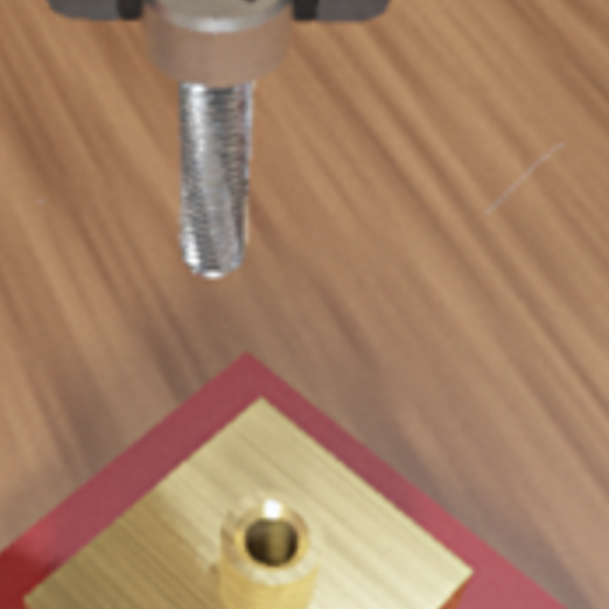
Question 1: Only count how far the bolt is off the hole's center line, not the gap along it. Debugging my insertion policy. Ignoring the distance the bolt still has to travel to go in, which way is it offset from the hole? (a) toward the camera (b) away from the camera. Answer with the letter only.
b

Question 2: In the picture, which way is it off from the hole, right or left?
left

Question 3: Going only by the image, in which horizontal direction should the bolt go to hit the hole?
Rightward

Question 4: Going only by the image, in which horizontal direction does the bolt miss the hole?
Leftward

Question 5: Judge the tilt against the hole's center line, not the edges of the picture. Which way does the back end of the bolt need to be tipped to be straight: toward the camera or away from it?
The back end needs to be tipped toward the camera.
